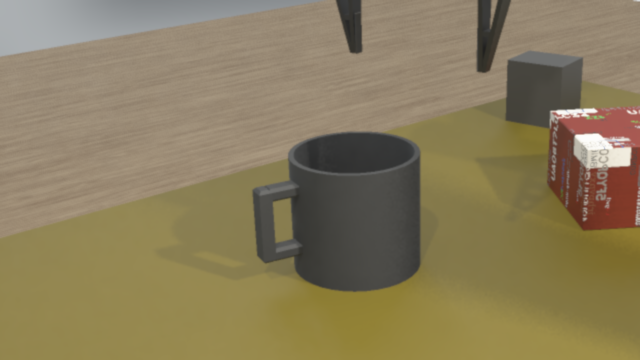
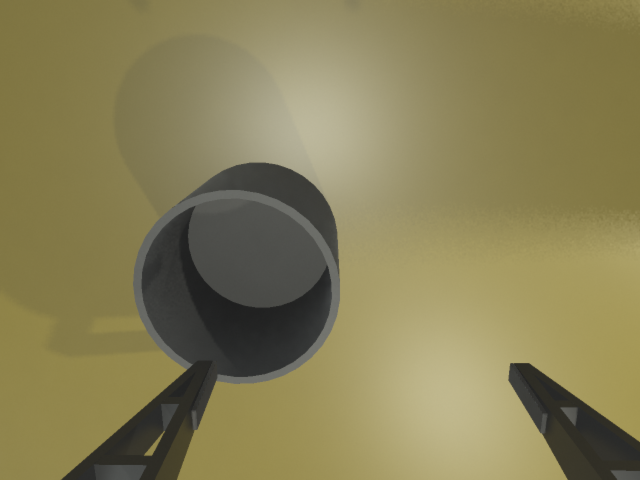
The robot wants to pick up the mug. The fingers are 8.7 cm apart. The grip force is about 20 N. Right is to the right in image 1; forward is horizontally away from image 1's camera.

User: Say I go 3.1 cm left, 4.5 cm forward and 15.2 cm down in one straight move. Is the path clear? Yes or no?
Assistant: No
